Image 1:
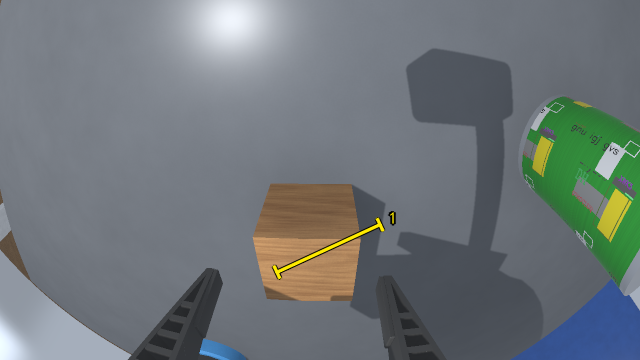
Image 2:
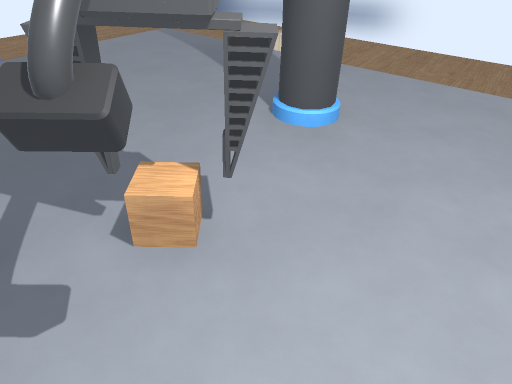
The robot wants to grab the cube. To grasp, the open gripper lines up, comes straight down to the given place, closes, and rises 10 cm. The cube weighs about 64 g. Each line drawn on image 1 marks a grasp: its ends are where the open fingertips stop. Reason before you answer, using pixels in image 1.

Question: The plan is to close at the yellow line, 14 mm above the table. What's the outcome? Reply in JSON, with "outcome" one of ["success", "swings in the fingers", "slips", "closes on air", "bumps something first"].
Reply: Open fingertips: [276, 272] and [380, 224]
Way in: clear.
The fingers overlap it by 34 mm from their tips.
They meet a corner or a slope.
That's too steep for friction to hold.
Answer: {"outcome": "slips"}
